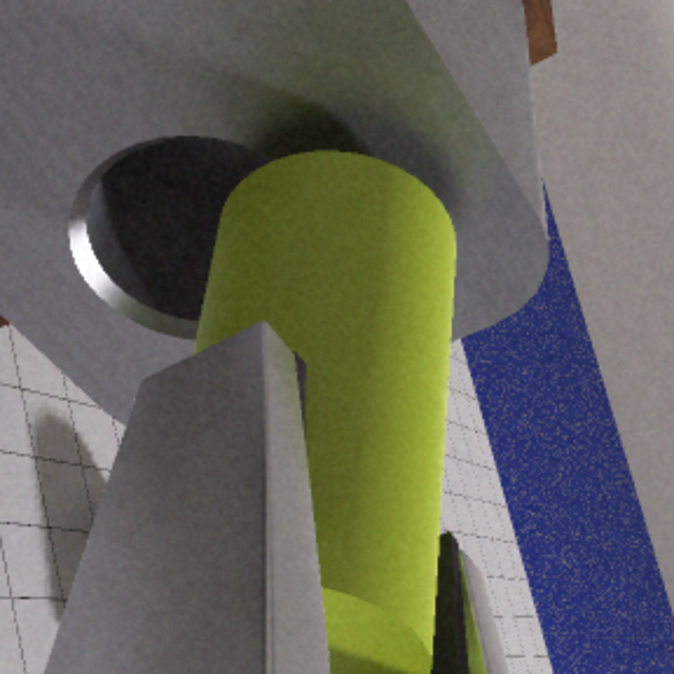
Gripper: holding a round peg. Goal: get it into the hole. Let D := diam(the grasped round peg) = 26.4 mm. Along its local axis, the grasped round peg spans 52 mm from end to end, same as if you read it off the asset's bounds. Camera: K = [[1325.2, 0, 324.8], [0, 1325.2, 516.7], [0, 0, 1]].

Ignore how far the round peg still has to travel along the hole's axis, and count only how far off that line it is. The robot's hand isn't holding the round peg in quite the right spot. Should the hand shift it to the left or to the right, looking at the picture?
It should shift it to the left.
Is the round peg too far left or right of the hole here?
right
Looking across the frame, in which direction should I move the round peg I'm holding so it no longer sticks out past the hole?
To the left.
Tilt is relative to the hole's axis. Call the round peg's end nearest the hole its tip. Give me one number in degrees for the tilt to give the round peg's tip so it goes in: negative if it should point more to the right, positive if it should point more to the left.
+3°
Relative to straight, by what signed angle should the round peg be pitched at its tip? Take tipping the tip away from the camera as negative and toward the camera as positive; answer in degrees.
-5°
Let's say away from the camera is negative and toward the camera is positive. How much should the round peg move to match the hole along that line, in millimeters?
-5.3 mm
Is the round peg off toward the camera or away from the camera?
toward the camera
